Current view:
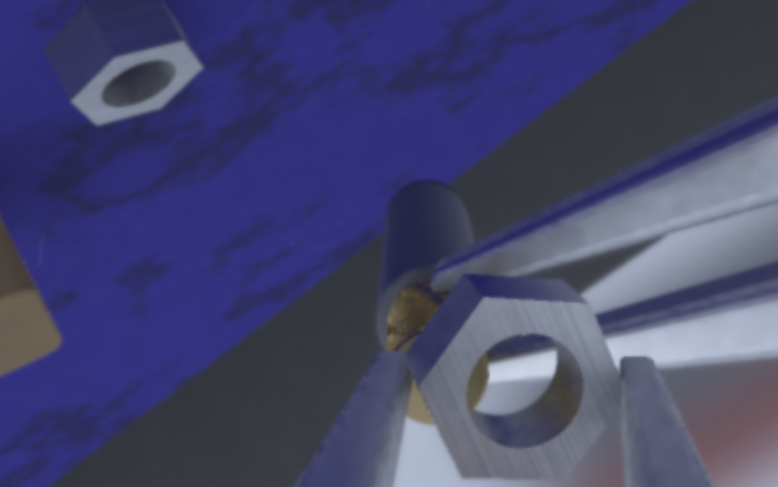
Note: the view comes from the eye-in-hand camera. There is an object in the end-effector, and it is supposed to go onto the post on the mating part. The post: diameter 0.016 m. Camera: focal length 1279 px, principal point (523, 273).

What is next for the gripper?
Swing the object's rear end 9 degrees left, pivoting on its leading end. Move the object 10 mm left and 3 mm away from the camera. Then guide it straight on.
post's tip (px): (437, 378)
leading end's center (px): (502, 361)
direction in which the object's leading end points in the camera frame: [-0.25, -0.24, 0.94]
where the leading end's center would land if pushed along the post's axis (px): (500, 352)
